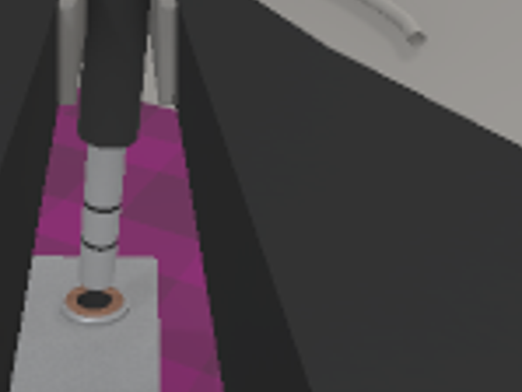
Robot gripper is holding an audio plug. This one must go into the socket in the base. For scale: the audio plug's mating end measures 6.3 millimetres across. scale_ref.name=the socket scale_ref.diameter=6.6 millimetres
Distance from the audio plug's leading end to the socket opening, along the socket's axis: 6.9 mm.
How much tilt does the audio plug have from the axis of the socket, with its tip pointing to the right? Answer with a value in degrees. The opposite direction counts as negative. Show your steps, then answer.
Tip at [95, 282]
50 mm back along its center line: [116, 22]
If it were straight, that would be at [94, 8]
The difference has a component of 21.6 px to the right
At about 6.18 px/mm, that's 21.6 / 6.18 = 3.5 mm
Its back end leans asin(3.5 / 50) = 4° that way, so its tip points to the left
Answer: -4

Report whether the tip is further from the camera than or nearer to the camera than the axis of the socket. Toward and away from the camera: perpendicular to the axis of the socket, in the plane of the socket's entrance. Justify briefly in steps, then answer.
Tip at [95, 282], socket at [94, 300]
Gap along the axis ≈ 6.9 mm
Pushed straight in, it lands at [95, 317]
Its miss has a component of 17.9 px nearer to the camera
Scale that way ≈ 3.12 px/mm
Offset = 17.9 / 3.12 = 5.7 mm
Answer: nearer

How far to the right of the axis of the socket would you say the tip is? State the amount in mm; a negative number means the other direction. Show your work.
Tip at [95, 282], socket at [94, 300]
Gap along the axis ≈ 6.9 mm
Pushed straight in, it lands at [95, 317]
Its miss has a component of 1.4 px to the right
Scale that way ≈ 5.53 px/mm
Offset = 1.4 / 5.53 = 0.3 mm
Answer: 0.3

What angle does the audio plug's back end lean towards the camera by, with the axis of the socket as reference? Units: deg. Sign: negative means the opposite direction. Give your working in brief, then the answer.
If it were straight, the audio plug would be seen about 59° from end-on
It's seen about 52° from end-on
Its back end leans 59 - 52 = 7° nearer to the camera, so its tip points further from the camera
Answer: 7
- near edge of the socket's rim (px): [94, 310]
